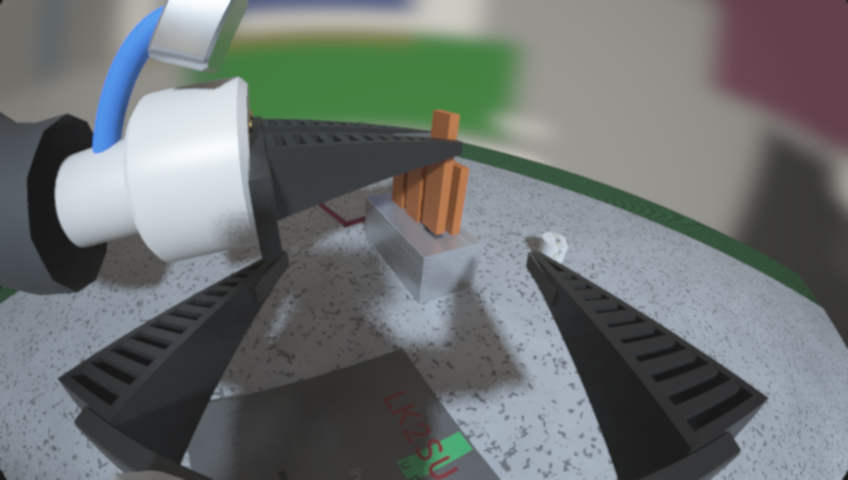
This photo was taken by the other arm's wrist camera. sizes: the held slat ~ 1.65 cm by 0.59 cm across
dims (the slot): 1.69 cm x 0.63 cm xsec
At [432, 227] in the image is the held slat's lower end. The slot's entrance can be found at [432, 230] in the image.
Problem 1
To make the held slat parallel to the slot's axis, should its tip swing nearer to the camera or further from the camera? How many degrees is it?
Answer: 0 degrees

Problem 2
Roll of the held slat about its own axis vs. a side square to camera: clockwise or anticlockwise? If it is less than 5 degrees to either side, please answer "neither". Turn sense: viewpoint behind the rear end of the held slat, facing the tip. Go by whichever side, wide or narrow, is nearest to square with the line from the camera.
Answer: anticlockwise

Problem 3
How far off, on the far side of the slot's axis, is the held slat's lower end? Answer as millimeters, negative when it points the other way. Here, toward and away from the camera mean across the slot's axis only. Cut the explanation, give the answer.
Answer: -0.2
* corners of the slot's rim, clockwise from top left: [421, 225], [429, 223], [444, 236], [435, 238]
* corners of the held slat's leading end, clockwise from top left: [422, 222], [429, 221], [444, 233], [435, 235]
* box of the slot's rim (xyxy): [421, 223, 444, 238]
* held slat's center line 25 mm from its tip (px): [437, 190]
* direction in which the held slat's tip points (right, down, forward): [-0.09, 0.86, 0.50]
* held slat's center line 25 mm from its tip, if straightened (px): [437, 190]
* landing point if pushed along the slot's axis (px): [432, 231]
